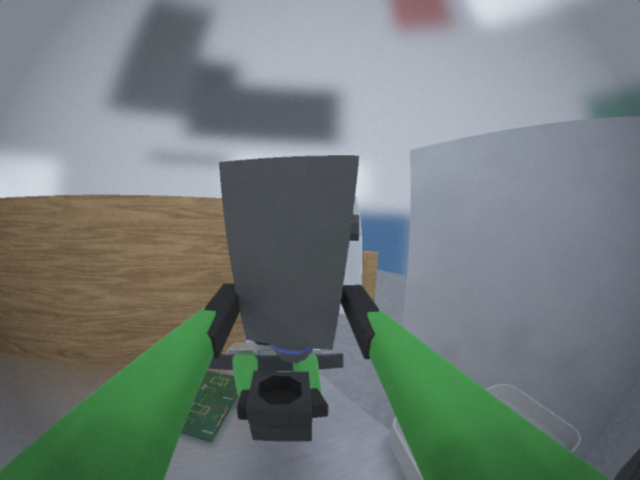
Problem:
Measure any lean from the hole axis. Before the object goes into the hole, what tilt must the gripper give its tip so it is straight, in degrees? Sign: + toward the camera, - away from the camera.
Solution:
-4°

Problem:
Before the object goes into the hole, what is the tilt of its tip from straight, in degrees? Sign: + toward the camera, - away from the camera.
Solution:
+4°

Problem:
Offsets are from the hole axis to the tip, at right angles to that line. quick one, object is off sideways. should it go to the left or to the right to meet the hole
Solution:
to the left

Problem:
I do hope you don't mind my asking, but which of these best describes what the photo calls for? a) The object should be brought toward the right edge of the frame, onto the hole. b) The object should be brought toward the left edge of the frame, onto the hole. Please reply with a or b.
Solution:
b
